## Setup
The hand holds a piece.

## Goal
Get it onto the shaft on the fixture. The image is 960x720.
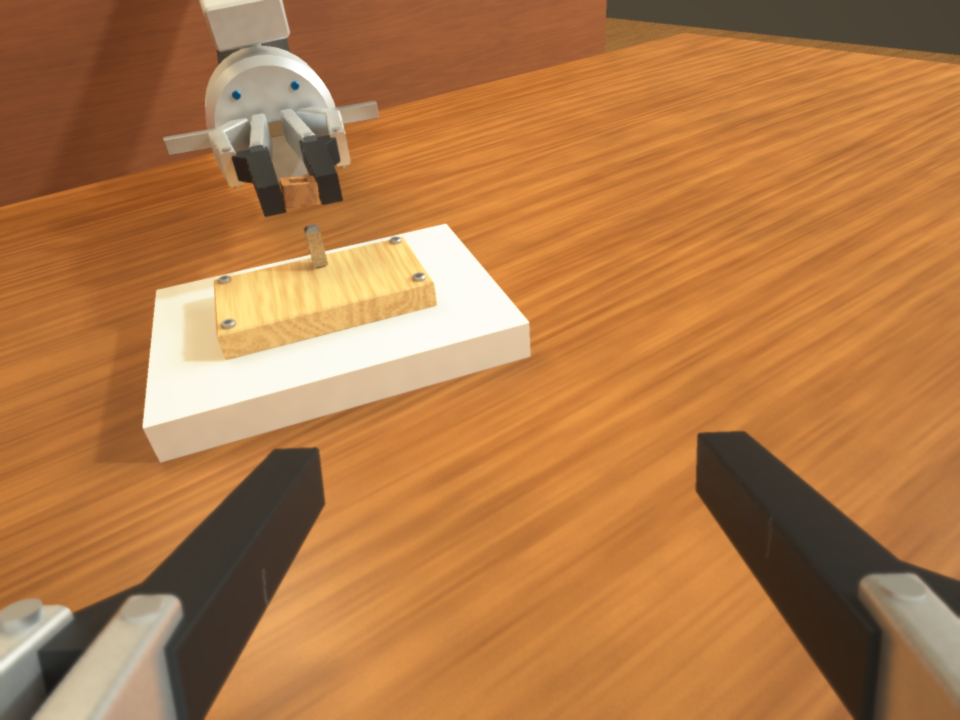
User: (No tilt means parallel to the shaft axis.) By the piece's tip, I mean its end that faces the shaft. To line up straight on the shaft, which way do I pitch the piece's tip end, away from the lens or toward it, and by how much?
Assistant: Away from the lens, 5°
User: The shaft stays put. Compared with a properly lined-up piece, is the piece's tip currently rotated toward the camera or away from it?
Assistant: The tip is rotated 5° toward the camera.
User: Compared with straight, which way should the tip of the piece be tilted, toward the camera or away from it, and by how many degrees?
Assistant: Away from the camera, 5°
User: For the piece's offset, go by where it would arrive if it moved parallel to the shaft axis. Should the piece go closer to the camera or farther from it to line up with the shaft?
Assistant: Closer
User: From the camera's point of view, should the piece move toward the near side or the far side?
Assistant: Toward the near side.
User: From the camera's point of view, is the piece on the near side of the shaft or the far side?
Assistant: The far side.
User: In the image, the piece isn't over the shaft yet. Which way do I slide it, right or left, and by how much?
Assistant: Right, 1.9 mm
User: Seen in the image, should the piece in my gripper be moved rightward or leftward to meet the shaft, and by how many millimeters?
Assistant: Rightward, 1.9 mm
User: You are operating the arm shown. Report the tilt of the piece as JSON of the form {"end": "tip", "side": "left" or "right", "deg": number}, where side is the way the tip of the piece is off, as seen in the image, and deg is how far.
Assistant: {"end": "tip", "side": "left", "deg": 7}
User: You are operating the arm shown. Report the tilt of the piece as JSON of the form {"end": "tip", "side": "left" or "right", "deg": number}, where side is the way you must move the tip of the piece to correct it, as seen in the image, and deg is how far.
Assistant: {"end": "tip", "side": "right", "deg": 7}
